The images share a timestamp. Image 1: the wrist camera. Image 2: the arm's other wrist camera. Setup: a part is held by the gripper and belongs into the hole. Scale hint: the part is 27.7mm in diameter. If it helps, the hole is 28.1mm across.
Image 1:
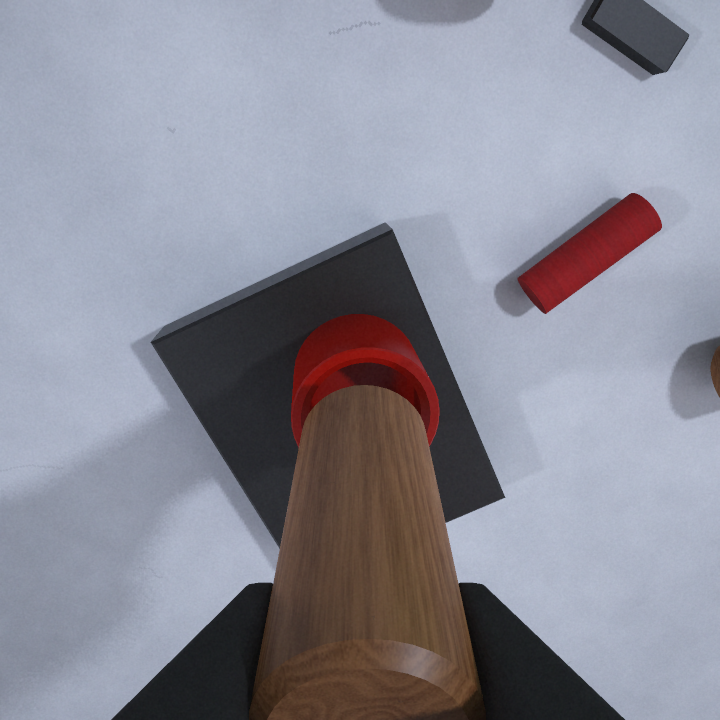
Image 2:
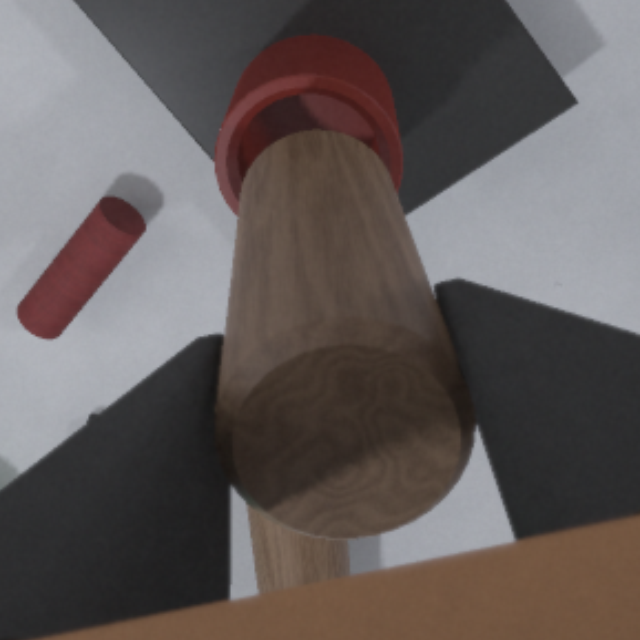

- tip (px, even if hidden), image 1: [363, 437]
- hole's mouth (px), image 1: [366, 418]
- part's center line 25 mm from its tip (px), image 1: [364, 506]
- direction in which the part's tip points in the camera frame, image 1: [0.00, -0.38, 0.92]
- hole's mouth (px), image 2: [307, 165]
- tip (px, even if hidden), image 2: [316, 199]
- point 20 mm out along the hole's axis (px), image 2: [303, 211]
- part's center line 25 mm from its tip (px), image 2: [324, 260]
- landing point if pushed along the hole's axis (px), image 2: [318, 171]
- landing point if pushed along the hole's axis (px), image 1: [359, 412]
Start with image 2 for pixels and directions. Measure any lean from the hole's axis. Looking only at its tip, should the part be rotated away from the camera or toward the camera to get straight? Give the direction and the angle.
Toward the camera, 4°
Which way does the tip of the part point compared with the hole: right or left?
Left
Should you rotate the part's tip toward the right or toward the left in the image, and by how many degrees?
Toward the right, 4°
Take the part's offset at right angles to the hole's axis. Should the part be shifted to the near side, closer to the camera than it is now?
Yes
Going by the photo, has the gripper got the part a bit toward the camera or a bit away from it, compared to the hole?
A bit away from the camera, 1.1 mm.
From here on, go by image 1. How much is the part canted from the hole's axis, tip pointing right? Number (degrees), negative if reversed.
5
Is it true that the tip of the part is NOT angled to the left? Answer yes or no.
yes
